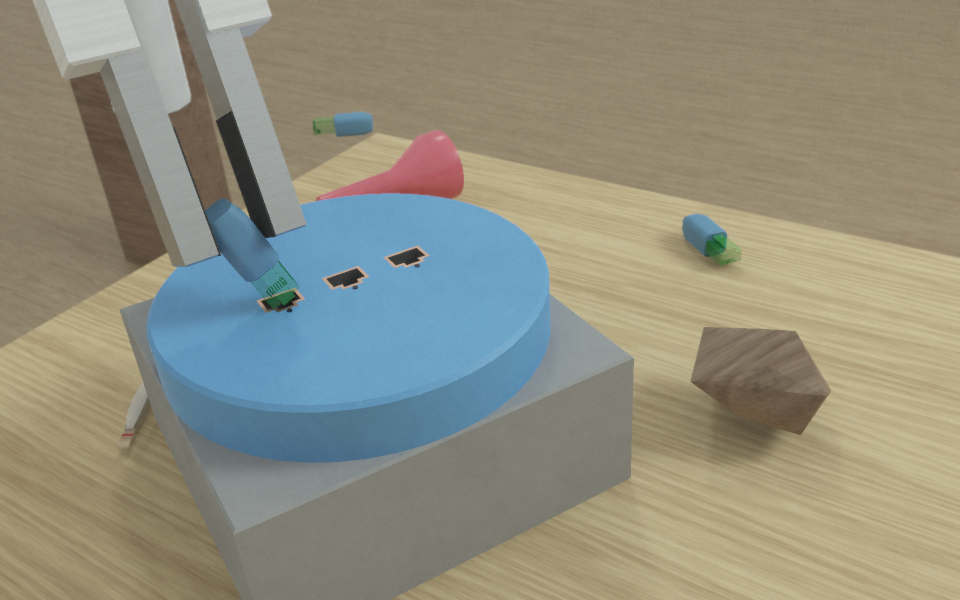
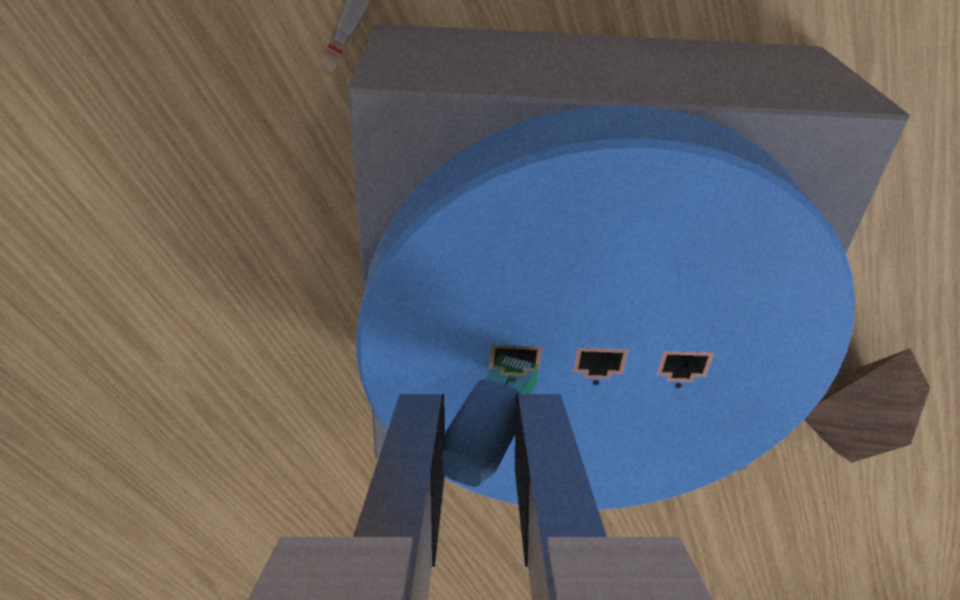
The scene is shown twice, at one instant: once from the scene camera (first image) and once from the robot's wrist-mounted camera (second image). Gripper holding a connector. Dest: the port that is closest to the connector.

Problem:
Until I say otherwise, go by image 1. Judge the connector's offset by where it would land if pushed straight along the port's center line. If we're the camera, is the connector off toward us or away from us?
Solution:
toward us
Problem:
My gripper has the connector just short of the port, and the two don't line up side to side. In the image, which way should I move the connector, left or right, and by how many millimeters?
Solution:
Left, 1 mm
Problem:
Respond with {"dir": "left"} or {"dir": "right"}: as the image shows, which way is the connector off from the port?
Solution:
{"dir": "right"}
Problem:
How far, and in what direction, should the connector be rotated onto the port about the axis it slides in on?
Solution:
2.8 degrees clockwise
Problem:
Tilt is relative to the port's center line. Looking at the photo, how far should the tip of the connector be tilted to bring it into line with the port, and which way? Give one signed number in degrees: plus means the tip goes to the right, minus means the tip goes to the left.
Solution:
-22.7°
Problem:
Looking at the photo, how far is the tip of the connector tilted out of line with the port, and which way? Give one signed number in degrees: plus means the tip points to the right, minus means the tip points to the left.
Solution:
22.7°
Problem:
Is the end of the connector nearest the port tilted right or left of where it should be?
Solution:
right
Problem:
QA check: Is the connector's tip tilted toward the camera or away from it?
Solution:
The tip is tilted 4.3° away from the camera.
